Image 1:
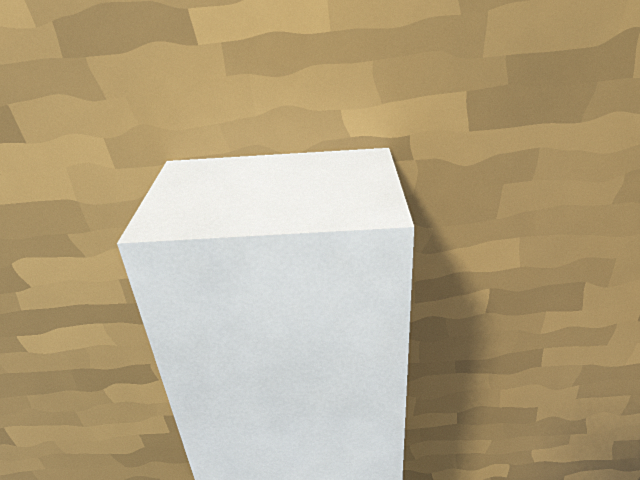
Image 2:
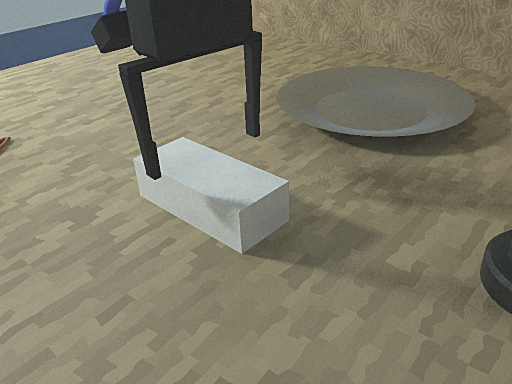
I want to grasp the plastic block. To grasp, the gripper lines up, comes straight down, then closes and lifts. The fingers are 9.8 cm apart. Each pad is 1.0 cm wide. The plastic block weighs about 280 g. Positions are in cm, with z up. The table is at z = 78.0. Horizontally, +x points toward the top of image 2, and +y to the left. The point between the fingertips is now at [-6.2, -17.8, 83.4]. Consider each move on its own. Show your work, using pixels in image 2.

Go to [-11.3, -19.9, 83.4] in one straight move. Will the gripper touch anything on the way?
Path of the gripper's tip: [207, 153] to [228, 183]
Height above the table: 5.4 cm to 5.4 cm
Nothing is in the way.
Answer: No

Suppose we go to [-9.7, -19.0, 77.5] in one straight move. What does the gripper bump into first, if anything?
Path of the gripper's tip: [207, 153] to [224, 234]
Height above the table: 5.4 cm to -0.5 cm
After 6.4 cm, a finger hits the table at [274, 204].
Answer: The table
